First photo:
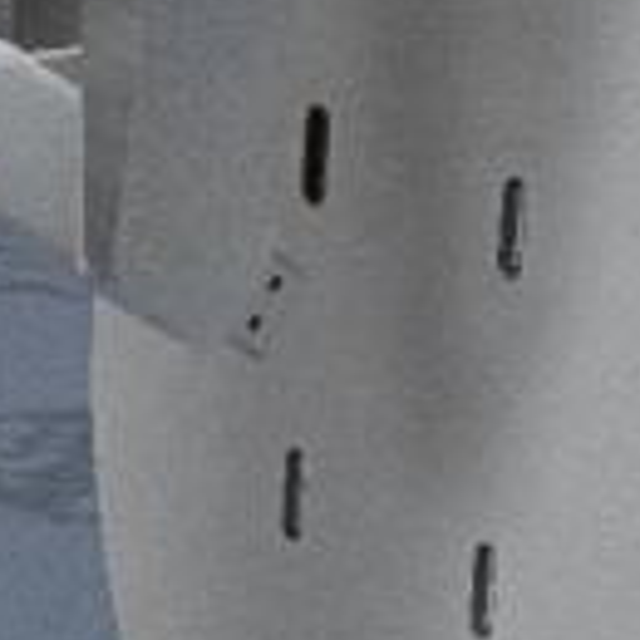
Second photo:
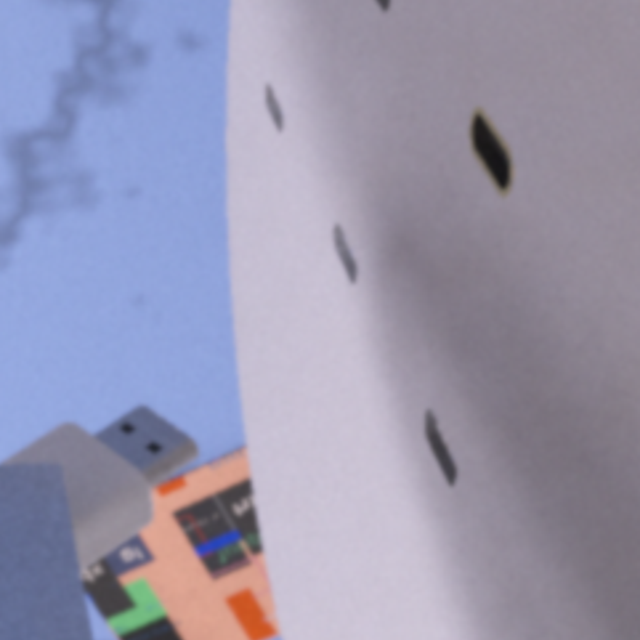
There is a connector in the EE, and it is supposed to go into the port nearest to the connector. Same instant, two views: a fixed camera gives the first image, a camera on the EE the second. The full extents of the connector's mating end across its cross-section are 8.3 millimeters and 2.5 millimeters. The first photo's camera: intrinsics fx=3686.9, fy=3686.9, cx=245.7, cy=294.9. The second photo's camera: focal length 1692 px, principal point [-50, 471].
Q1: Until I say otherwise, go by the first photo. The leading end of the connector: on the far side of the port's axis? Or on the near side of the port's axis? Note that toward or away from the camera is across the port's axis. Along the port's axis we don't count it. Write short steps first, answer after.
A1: The first photo: tip at [279, 314], port at [512, 229]
The second photo: tip at [170, 429], port at [439, 447]
Let g be the gap along the axis, d the offset away from the first photo's camera, and s the offset downward in the first photo
s ≈ 4.9 mm
In the first photo it looks 19.6 mm out along the axis: 0.8 g + 0.61 d - 0.01 s = 19.6
In the second photo it looks -3.7 mm across the axis (down is positive): -0.93 d - 0.38 s = -3.7
Solving: g = 23.1 mm, d = 2.0 mm
Final answer: Far side
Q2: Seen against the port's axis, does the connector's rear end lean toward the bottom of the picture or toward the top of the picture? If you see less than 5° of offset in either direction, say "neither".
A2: Up
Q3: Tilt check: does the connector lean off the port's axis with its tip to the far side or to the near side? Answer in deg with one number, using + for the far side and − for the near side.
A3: 19
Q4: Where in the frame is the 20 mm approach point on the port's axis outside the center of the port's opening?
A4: [318, 250]
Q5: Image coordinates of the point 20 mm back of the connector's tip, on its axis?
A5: [128, 219]
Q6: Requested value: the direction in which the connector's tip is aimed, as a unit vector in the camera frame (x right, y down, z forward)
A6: [0.59, 0.37, 0.72]
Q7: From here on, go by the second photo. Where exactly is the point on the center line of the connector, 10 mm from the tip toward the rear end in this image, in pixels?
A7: [84, 486]
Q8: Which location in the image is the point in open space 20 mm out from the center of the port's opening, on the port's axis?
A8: [215, 467]
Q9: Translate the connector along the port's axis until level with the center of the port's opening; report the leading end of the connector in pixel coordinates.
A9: [423, 407]
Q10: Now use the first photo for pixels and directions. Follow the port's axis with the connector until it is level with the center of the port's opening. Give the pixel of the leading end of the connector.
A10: [503, 287]
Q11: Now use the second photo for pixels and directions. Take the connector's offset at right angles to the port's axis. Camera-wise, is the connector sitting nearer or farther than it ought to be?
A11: farther
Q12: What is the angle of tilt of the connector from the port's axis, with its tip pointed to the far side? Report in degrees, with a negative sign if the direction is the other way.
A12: 19
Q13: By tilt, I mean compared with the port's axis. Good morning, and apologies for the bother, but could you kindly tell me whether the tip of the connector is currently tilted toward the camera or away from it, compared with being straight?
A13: Away
